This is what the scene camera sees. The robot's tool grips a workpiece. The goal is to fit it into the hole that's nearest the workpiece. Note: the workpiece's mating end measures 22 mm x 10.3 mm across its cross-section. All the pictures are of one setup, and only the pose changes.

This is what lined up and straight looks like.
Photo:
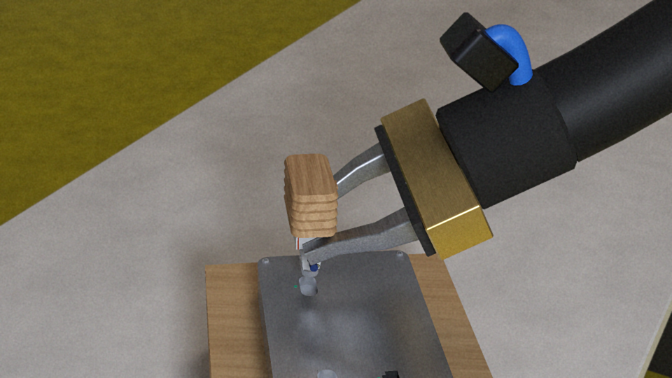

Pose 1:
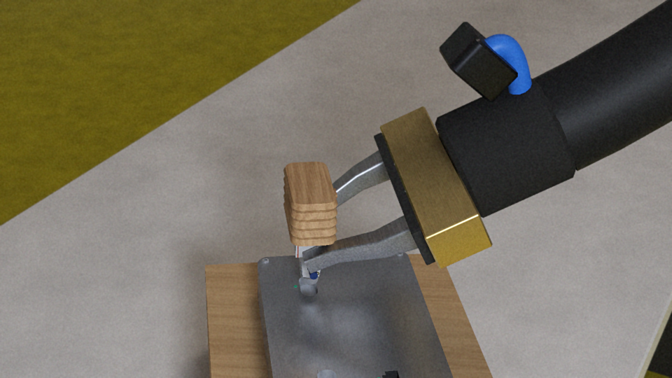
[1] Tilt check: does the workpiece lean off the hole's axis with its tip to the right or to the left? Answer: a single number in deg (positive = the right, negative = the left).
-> 0

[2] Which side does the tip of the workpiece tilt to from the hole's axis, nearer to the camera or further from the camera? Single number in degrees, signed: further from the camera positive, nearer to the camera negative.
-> 0

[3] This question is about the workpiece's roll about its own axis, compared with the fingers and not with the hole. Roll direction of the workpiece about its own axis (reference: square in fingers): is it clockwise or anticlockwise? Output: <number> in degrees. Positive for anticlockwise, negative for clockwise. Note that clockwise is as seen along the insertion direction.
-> 0

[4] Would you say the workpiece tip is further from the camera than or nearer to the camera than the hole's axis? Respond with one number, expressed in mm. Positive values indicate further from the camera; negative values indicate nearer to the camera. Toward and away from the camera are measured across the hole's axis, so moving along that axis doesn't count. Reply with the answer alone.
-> 0

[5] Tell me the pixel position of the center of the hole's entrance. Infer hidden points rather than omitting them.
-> [308, 285]

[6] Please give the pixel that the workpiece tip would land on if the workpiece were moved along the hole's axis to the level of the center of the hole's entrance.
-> [308, 285]

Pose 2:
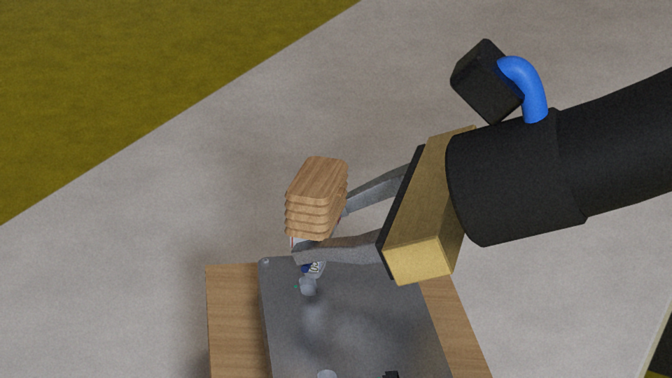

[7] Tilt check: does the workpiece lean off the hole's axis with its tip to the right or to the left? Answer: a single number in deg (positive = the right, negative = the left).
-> 0

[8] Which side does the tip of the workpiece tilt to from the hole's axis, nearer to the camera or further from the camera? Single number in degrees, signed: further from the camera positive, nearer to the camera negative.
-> 0

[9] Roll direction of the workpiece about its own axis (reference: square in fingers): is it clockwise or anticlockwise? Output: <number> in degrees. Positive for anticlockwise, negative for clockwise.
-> 0

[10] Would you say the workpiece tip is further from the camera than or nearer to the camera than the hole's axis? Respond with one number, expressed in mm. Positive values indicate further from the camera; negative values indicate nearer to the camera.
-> 2

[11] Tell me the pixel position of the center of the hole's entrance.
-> [308, 285]

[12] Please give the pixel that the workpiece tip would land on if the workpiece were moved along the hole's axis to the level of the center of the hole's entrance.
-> [314, 284]

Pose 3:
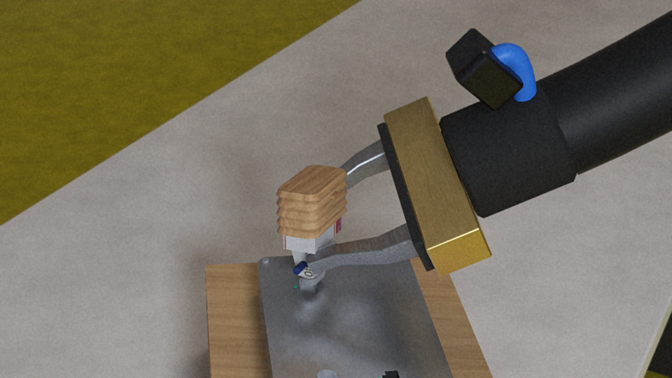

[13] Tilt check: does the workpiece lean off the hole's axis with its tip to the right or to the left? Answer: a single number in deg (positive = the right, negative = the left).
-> 1

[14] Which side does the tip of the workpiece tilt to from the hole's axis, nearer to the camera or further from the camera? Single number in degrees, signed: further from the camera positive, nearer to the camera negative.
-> -9

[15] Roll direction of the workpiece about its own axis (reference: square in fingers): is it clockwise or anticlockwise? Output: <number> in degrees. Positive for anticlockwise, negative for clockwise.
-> -31

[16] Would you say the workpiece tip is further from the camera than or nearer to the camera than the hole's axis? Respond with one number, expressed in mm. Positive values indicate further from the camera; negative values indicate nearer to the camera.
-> 1

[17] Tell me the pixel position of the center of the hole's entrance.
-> [308, 285]

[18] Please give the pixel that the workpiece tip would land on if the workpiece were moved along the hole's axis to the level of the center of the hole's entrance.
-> [313, 285]

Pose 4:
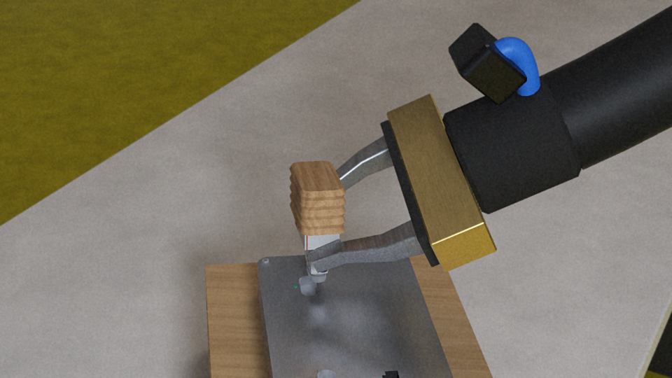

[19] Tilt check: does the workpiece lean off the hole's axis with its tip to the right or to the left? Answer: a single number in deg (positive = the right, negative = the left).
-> 1

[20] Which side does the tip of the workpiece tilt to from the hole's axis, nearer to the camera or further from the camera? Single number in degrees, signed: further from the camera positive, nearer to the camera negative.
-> -8

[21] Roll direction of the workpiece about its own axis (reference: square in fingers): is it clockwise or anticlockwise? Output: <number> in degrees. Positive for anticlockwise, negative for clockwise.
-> 2

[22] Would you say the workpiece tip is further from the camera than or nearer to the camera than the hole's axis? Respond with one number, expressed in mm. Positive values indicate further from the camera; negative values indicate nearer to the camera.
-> 0

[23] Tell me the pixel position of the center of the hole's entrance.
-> [308, 285]

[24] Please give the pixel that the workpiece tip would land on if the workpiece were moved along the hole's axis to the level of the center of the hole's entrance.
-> [316, 285]

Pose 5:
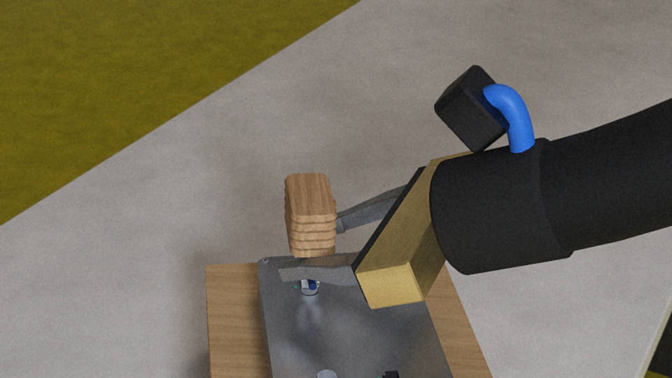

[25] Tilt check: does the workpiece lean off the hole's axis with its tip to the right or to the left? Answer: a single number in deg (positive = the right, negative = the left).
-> 0

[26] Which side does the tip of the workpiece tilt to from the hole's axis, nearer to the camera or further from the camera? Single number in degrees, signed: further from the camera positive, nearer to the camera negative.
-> 0

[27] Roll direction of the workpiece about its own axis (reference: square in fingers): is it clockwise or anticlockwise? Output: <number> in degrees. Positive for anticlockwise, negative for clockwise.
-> 28

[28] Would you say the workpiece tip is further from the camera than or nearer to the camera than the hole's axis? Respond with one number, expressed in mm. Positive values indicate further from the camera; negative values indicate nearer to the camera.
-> 0

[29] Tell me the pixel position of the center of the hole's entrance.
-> [308, 285]

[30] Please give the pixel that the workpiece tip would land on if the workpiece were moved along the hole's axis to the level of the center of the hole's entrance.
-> [308, 285]

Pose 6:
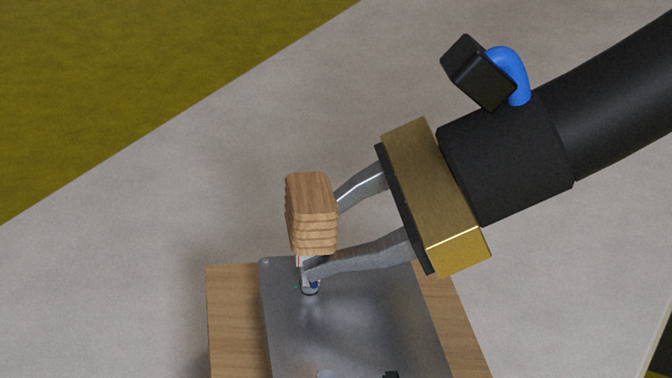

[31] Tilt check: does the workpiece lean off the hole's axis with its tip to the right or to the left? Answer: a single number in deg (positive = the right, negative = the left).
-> 0

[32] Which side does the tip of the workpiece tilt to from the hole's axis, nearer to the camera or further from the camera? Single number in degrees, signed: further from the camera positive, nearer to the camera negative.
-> 0

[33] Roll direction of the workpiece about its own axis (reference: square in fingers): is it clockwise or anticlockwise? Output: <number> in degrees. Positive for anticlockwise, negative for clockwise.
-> 0

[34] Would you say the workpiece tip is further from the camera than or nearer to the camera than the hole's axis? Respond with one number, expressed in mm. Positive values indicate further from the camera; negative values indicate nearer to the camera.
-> 0

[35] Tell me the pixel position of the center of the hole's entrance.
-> [308, 285]

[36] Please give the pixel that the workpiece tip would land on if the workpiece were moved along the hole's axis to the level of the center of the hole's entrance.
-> [308, 285]

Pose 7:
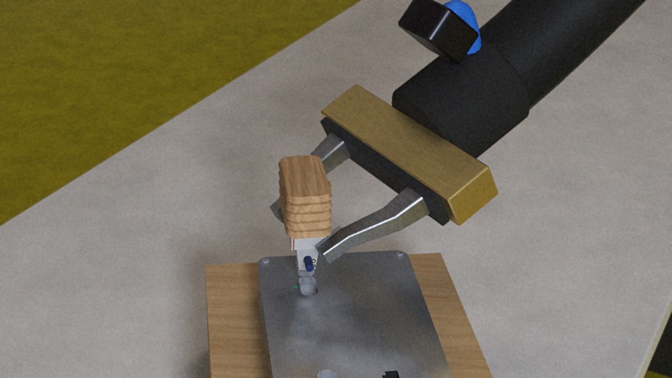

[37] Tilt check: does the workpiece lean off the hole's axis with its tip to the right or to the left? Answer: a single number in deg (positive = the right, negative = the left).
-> 1

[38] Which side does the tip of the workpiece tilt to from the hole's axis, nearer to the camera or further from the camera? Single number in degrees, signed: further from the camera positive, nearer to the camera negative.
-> 0

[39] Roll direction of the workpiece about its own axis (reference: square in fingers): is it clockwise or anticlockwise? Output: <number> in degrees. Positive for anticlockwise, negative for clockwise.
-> -24

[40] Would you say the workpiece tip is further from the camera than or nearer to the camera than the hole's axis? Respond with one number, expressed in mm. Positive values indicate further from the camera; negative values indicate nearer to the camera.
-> 7

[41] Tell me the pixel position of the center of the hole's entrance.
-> [308, 285]

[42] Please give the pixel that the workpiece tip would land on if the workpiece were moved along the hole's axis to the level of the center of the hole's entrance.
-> [304, 279]
